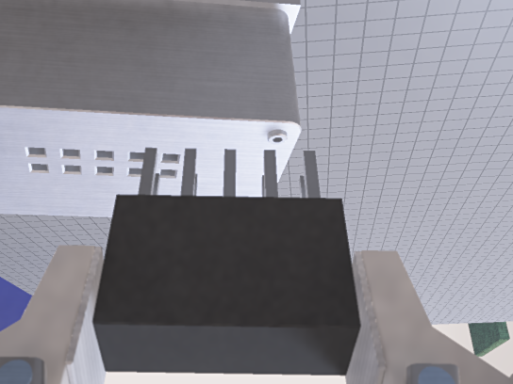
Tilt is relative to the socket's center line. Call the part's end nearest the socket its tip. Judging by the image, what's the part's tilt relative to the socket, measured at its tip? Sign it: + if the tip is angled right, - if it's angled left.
4°
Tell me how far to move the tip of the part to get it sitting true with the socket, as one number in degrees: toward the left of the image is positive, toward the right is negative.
4°
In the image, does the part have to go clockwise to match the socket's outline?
Yes.
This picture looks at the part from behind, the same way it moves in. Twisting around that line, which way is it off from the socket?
Counterclockwise.
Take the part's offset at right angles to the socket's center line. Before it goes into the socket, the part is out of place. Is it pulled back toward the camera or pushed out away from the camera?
Pulled back
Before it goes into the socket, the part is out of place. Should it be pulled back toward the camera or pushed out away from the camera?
Pushed out
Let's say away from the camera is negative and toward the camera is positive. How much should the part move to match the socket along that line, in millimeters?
-25.4 mm
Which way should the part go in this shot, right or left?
It should go left.
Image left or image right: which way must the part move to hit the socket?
Image left
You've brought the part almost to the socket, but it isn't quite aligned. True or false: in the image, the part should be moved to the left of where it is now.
True
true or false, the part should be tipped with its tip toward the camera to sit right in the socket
true
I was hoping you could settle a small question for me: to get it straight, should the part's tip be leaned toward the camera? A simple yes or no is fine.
Yes
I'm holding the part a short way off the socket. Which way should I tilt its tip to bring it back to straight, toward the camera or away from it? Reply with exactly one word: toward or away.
toward
